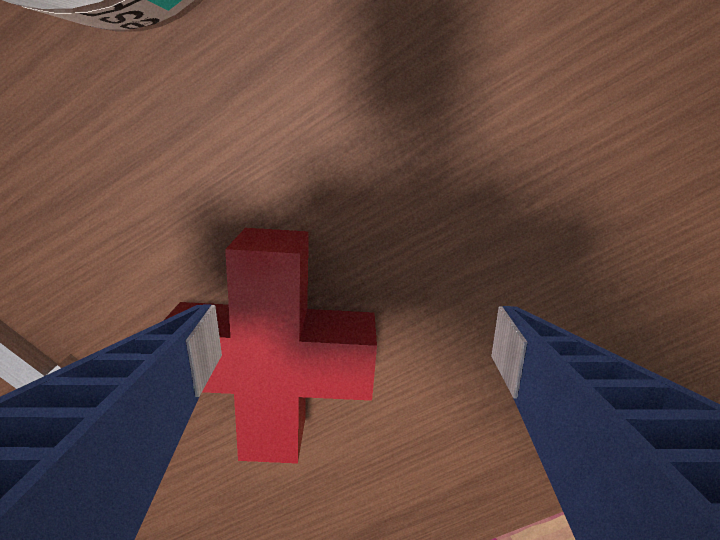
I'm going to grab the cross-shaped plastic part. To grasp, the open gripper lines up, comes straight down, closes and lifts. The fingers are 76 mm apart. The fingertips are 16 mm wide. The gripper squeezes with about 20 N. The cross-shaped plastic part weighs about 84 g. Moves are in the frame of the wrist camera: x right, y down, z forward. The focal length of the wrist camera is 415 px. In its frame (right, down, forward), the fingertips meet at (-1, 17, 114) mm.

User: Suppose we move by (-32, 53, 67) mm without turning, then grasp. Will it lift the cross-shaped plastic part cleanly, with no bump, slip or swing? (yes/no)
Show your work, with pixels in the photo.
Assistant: Open fingertips: (197, 429) and (371, 429)
Their height above the table: 12 mm
Way in: clear.
The fingers overlap it by 13 mm from their tips.
Width at the pads: 24 mm
Once gripped, the pads press on it head-on.
Weight: about 84 g
Center of mass: (272, 349), 42 mm horizontally from the middle of where it's gripped
The pads can hold that.
Answer: yes

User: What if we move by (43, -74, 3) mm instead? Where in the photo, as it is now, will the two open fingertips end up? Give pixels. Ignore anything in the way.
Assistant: (374, 65) and (643, 68)

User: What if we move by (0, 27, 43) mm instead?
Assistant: (257, 385) and (458, 386)

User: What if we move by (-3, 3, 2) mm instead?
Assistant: (210, 340) and (481, 341)

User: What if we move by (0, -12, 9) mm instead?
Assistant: (229, 284) and (484, 285)

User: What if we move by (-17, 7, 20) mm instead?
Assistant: (187, 344) and (422, 345)
